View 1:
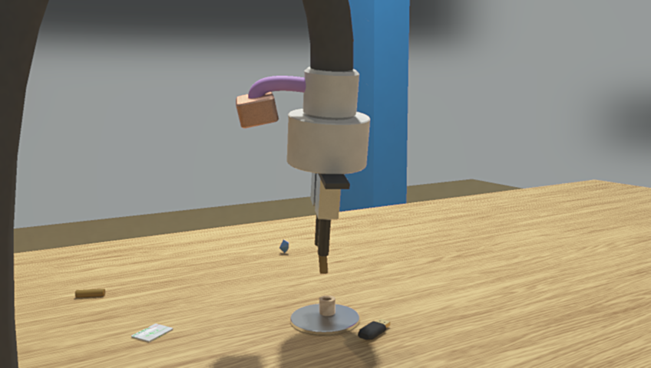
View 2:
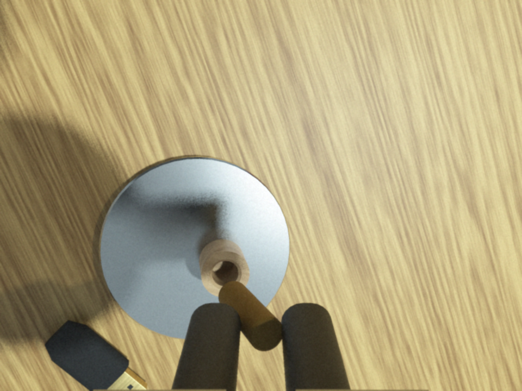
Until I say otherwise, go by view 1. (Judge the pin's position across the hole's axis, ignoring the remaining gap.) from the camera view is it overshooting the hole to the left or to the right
to the left

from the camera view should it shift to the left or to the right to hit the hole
to the right

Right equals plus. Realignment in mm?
3.0 mm

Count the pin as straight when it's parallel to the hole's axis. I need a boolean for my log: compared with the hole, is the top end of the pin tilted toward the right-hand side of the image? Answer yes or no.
no

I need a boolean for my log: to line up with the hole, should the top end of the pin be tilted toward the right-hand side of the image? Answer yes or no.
yes

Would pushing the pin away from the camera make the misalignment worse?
No

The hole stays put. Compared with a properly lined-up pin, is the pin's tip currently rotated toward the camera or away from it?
The tip is rotated 9° toward the camera.
